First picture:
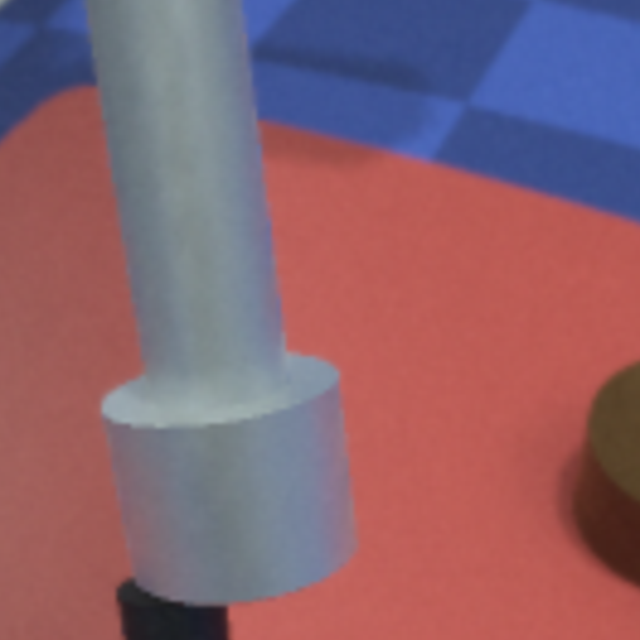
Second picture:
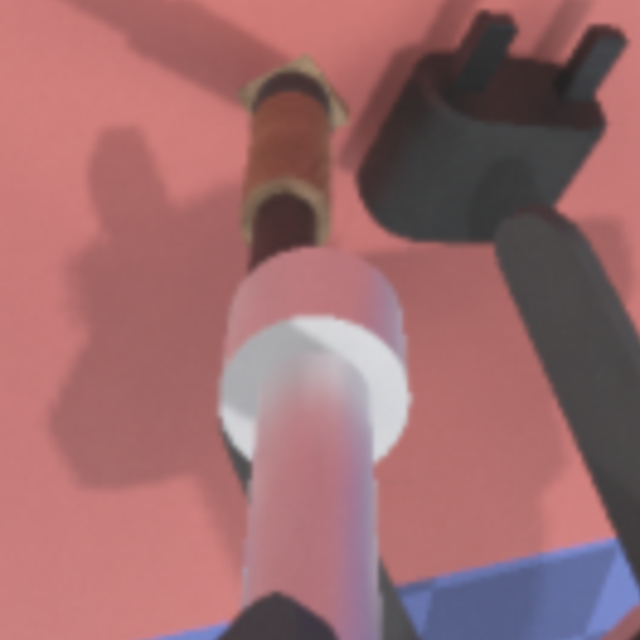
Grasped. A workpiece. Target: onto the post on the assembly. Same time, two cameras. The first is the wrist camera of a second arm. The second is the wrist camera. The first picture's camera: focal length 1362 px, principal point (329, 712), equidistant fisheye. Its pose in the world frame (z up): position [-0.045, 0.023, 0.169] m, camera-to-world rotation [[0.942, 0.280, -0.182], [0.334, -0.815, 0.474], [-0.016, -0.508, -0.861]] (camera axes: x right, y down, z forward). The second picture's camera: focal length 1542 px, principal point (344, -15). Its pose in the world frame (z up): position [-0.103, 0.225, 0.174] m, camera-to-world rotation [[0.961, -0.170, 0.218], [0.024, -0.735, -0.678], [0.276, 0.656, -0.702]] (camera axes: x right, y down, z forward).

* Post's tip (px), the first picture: (169, 584)
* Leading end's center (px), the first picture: (244, 556)
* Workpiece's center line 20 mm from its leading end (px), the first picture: (210, 325)
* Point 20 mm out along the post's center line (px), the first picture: (139, 345)
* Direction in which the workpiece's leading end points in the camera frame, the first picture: [0.11, 0.86, 0.50]
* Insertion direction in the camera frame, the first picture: [0.08, 0.89, 0.45]
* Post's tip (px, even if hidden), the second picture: (277, 366)
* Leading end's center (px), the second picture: (315, 324)
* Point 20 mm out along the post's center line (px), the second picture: (272, 463)
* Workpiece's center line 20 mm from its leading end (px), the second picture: (313, 430)
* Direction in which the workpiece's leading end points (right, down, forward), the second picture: [-0.01, -0.30, 0.95]
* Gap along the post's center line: 0.08 cm
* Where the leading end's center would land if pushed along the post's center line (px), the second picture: (315, 320)
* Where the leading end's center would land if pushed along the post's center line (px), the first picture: (245, 565)
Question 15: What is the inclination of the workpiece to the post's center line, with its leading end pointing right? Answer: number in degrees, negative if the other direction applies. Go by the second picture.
0
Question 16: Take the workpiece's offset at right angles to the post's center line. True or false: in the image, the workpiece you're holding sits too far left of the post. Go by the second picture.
False
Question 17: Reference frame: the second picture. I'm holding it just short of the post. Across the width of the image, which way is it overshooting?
To the right.
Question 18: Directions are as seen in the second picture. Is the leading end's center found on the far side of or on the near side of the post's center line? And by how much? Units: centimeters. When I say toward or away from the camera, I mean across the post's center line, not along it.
0.55 cm to the near side
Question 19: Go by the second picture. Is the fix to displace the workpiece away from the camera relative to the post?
Yes
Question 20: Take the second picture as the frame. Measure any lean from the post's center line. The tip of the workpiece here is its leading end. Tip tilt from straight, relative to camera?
4° toward the camera.
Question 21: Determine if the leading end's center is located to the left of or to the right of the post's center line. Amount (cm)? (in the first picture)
0.64 cm right
